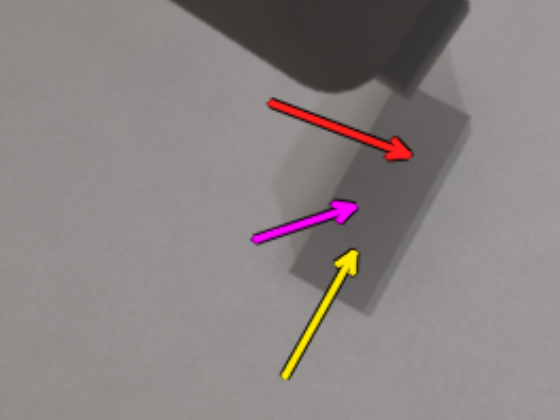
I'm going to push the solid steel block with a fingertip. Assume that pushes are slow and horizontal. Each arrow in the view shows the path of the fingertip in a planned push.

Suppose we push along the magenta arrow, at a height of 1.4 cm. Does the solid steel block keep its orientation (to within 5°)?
No
